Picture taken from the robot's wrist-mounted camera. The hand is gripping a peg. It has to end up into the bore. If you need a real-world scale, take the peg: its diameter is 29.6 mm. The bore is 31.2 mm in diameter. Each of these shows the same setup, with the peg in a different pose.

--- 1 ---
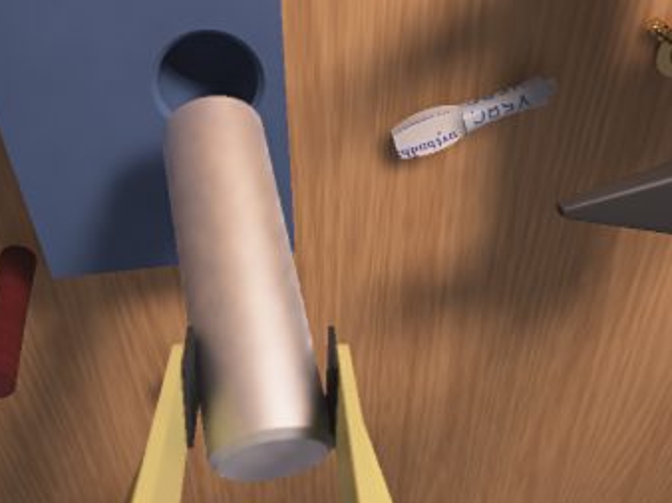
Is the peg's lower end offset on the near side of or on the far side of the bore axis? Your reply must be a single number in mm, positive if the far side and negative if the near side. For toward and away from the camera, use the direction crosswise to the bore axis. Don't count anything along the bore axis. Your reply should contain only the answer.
3
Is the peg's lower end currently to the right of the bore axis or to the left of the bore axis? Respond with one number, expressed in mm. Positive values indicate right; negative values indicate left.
0
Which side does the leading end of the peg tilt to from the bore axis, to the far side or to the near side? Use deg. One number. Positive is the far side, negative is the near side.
-15
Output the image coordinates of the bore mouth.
[208, 85]

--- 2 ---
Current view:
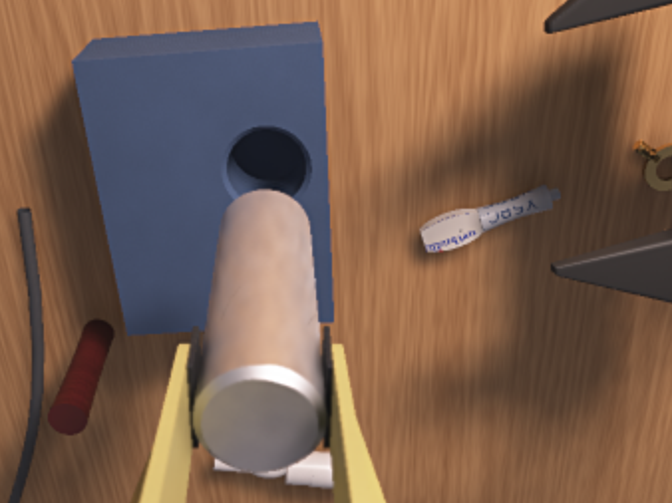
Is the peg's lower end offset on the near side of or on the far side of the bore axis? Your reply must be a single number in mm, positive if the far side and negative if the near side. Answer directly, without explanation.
0
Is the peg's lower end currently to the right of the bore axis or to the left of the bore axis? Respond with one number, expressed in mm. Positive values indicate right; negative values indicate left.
0
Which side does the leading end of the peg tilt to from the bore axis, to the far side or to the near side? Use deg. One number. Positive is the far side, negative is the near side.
0
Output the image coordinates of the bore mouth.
[266, 170]

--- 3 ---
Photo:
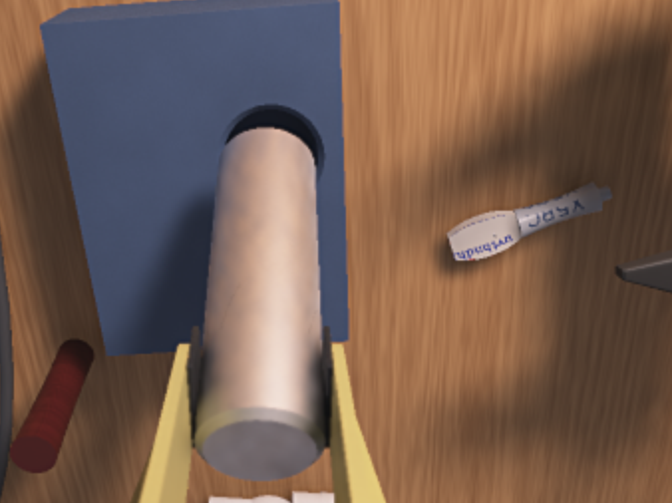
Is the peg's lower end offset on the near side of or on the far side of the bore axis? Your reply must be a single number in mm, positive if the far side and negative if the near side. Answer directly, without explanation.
-3
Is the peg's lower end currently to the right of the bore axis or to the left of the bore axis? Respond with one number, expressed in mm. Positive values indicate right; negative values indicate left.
-1
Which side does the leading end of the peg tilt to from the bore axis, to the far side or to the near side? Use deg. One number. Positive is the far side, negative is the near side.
-20
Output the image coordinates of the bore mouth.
[271, 158]

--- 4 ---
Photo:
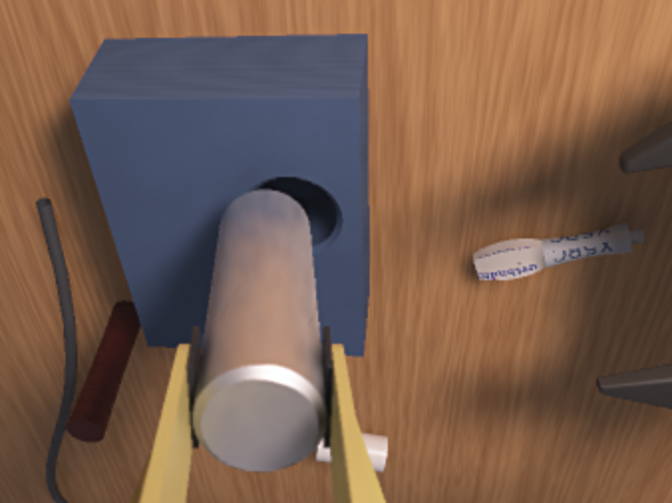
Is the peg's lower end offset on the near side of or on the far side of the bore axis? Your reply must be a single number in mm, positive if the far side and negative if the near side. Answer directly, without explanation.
-3
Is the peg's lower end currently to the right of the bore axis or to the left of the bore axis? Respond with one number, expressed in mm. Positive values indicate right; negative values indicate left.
-8
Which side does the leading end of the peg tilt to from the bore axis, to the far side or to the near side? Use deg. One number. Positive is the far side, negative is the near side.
18
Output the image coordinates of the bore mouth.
[291, 218]

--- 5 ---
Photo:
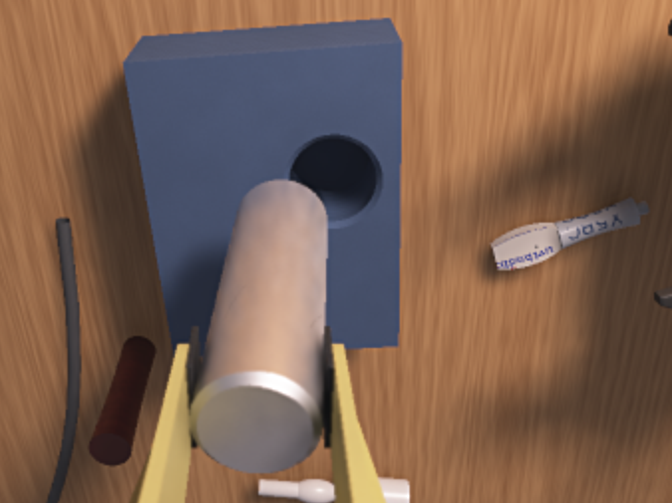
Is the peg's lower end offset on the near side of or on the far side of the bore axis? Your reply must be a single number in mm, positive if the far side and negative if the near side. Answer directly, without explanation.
1
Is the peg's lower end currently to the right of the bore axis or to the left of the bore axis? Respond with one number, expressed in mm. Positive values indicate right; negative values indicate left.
-18
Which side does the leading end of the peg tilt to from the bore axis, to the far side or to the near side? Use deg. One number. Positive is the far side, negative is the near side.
-2
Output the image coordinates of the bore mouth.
[332, 183]

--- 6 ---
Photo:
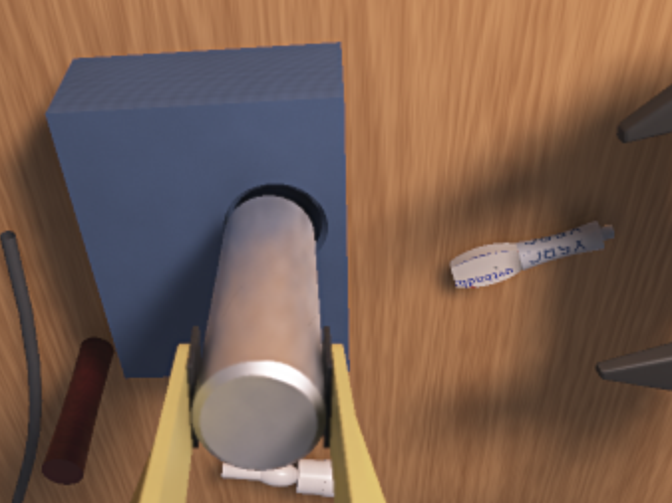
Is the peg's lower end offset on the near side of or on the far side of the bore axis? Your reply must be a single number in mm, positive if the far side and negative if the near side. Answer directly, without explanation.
-1
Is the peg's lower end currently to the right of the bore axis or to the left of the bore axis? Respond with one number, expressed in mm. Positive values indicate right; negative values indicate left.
-2
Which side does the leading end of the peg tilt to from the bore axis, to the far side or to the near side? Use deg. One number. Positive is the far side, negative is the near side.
13
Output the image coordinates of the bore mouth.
[275, 228]

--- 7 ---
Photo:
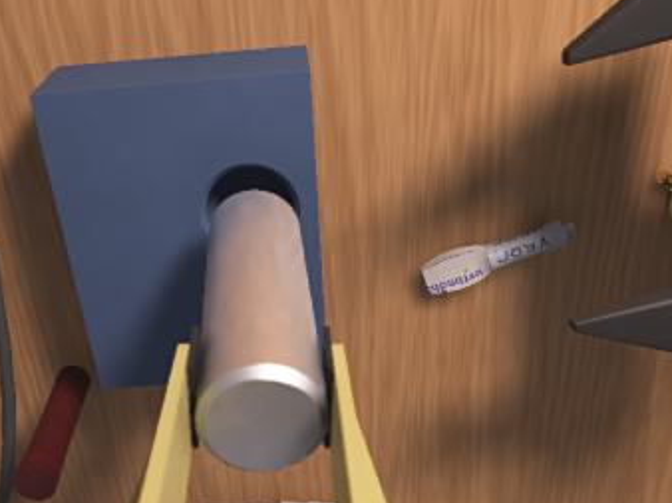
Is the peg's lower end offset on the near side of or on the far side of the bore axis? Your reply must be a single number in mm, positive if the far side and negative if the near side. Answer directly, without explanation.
-1
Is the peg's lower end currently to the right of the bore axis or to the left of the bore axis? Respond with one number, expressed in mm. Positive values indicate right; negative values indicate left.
2
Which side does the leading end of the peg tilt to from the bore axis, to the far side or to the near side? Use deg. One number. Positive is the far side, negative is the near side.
0
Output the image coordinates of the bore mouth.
[250, 212]

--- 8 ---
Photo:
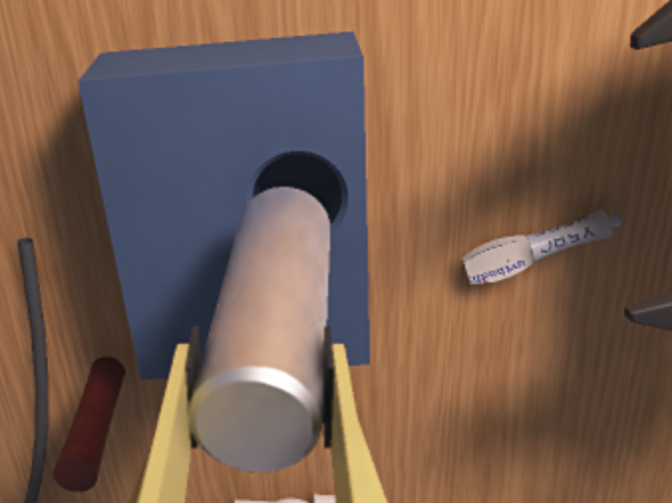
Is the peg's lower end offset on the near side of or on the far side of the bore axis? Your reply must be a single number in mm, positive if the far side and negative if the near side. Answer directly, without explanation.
2
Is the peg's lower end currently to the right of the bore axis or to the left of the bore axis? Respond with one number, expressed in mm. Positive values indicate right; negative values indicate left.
-4
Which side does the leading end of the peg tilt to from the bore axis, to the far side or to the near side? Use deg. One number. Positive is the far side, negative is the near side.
0
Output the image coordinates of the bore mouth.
[297, 200]
